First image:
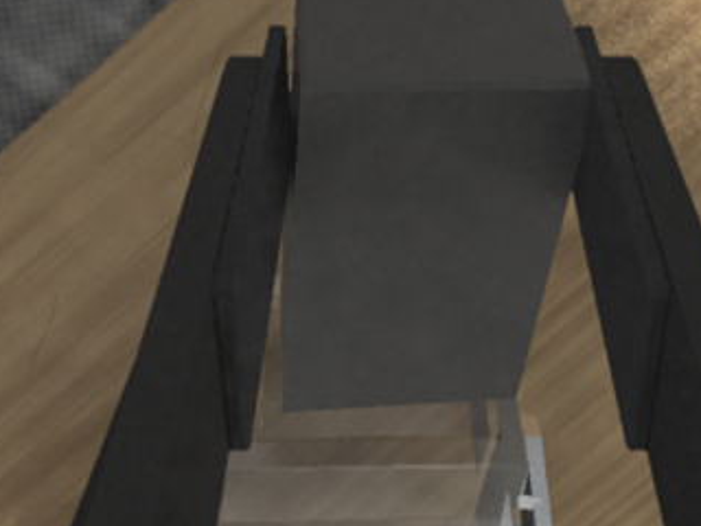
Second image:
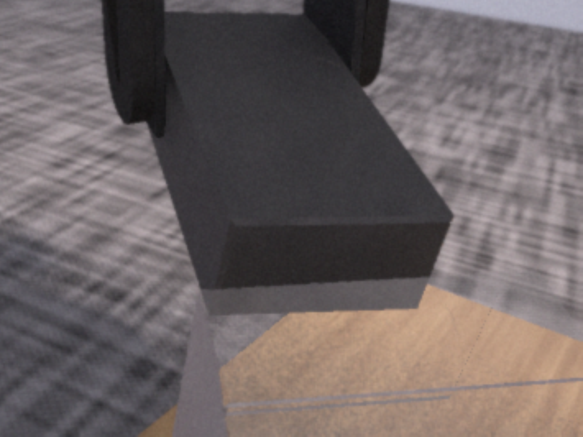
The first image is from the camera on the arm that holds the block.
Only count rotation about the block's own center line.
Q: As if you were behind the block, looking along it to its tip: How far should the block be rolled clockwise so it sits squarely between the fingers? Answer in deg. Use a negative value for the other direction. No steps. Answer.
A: 7
